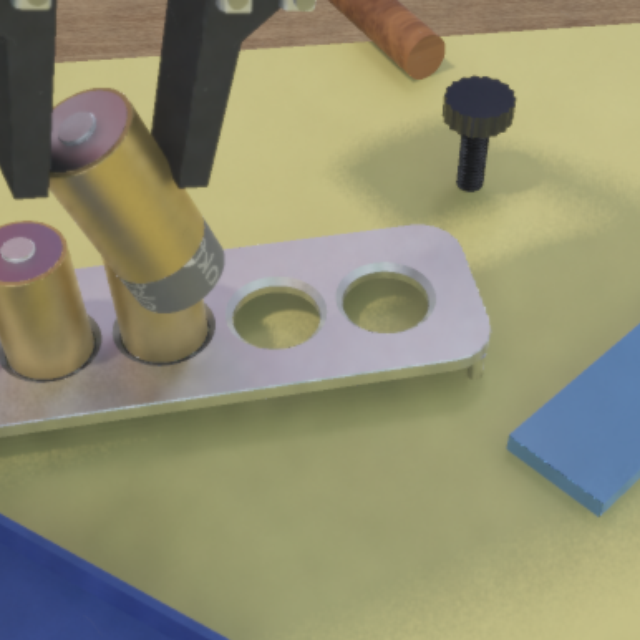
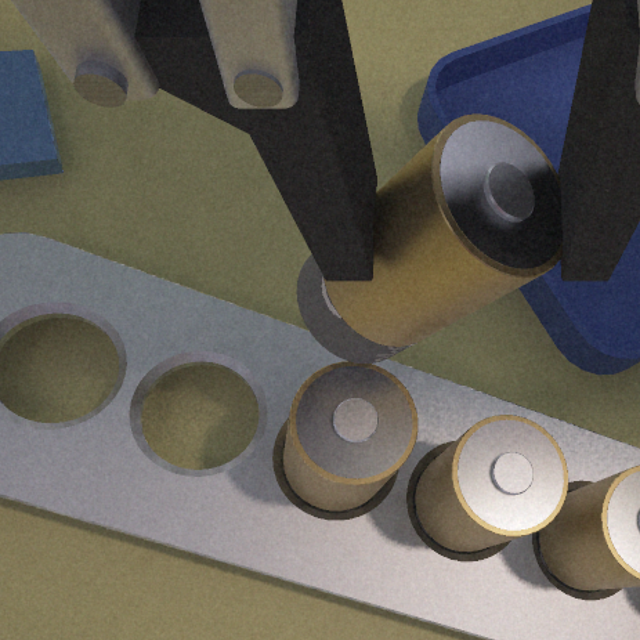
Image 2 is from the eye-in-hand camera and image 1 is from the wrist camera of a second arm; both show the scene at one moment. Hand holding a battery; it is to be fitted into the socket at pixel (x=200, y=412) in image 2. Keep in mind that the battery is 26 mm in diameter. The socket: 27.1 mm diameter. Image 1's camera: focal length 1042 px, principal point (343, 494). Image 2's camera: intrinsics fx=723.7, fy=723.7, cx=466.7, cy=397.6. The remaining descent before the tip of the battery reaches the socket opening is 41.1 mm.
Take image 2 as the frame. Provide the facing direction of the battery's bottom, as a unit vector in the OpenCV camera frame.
[-0.57, 0.22, 0.79]

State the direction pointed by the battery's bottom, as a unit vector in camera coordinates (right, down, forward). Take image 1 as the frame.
[0.30, 0.44, 0.85]

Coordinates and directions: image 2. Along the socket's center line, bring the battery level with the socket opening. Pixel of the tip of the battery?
(336, 367)

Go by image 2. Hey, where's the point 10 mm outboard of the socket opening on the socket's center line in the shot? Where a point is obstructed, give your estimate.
(197, 400)

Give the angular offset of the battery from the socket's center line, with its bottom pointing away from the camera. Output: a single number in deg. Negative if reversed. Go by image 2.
+2

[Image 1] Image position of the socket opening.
(276, 312)

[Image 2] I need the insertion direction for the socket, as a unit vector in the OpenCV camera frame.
[-0.27, 0.28, 0.92]

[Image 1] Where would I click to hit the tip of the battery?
(179, 272)

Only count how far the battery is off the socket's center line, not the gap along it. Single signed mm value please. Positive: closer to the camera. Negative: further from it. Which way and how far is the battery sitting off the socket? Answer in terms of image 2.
-13

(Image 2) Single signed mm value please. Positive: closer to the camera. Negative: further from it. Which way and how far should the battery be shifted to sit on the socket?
13

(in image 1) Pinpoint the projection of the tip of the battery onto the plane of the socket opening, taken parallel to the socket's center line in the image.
(197, 378)

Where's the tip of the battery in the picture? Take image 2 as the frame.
(356, 302)

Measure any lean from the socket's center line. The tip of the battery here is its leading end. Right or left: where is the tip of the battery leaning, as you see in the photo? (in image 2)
left

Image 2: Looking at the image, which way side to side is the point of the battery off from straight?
Left

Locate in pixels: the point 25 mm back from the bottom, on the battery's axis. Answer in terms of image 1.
(133, 207)

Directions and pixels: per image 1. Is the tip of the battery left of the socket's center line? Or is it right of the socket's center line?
Left
